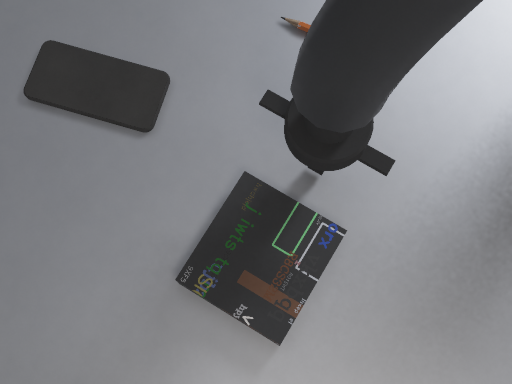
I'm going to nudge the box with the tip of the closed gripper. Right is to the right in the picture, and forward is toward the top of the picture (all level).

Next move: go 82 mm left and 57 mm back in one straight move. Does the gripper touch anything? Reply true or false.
true
